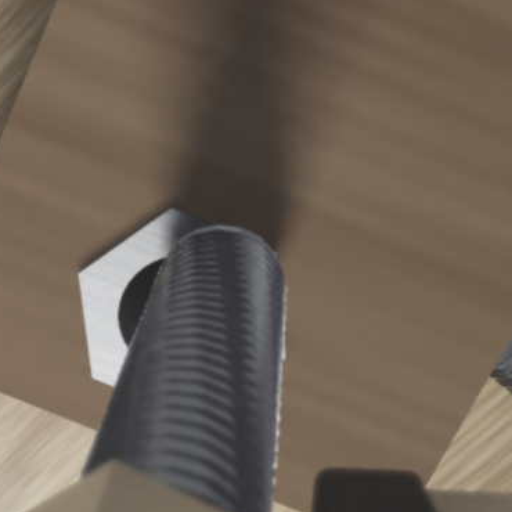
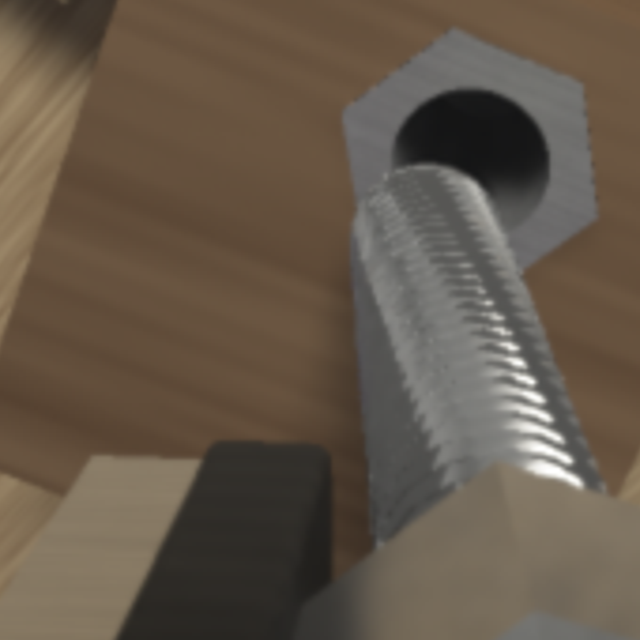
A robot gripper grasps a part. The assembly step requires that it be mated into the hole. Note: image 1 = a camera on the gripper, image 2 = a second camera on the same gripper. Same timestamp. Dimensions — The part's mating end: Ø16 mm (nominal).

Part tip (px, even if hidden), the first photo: (222, 282)
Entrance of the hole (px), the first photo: (182, 316)
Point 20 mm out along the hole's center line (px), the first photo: (192, 381)
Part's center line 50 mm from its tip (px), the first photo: (179, 480)
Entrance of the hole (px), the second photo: (470, 165)
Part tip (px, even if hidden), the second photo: (425, 233)
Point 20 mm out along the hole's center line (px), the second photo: (458, 228)
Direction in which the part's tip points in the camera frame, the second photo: [-0.12, -0.28, 0.95]
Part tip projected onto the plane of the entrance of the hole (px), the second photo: (428, 220)
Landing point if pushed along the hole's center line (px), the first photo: (219, 271)

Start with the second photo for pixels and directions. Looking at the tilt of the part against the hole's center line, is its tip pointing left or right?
Left

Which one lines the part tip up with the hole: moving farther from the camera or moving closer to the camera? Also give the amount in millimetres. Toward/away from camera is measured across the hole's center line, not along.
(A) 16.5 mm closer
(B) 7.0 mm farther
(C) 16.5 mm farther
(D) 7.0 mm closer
D
